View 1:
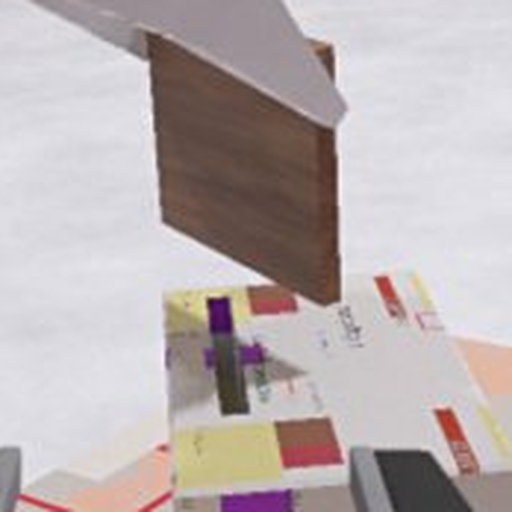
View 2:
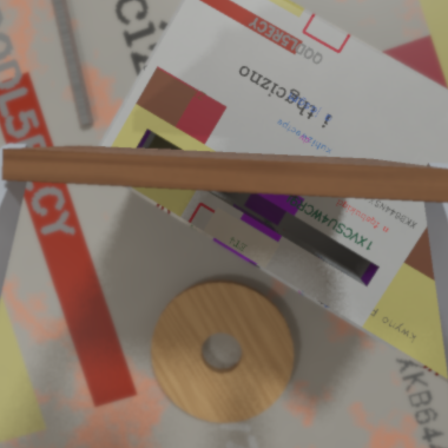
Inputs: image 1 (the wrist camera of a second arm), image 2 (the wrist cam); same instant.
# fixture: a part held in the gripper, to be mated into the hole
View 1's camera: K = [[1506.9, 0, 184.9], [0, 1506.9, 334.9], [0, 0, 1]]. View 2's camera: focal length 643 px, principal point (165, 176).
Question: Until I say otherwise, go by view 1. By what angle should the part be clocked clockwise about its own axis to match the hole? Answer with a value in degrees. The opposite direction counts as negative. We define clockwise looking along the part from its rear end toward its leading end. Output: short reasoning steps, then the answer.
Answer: Across its leading end, its midline runs from (234, 262) to (253, 257)
Matched to the hole, that would run from (233, 261) to (255, 259)
So it's rolled about 28° counterclockwise
Answer: 28
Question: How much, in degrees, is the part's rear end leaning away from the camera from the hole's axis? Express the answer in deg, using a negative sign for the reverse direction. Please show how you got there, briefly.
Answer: If it were straight, the part would be seen about 71° from end-on
It's seen about 69° from end-on
Its rear end leans 71 - 69 = 2° towards the camera, so its leading end points away from the camera
Answer: -2
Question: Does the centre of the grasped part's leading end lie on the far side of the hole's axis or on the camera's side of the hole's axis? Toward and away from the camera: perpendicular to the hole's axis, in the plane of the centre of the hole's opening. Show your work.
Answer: Leading end at (244, 260), hole at (226, 350)
Gap along the axis ≈ 12.7 mm
Pushed straight in, it lands at (248, 326)
Its miss has a component of 21.8 px away from the camera
Scale that way ≈ 2.08 px/mm
Offset = 21.8 / 2.08 = 10.5 mm
Answer: far side
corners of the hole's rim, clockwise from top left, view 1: (205, 297), (230, 295), (251, 413), (220, 416)
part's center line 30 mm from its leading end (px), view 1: (235, 95)
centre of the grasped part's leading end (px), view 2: (221, 162)
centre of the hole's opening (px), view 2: (255, 206)
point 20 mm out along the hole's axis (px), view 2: (257, 217)
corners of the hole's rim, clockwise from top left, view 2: (147, 128), (379, 266), (366, 287), (135, 148)
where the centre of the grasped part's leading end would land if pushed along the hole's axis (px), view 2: (223, 160)
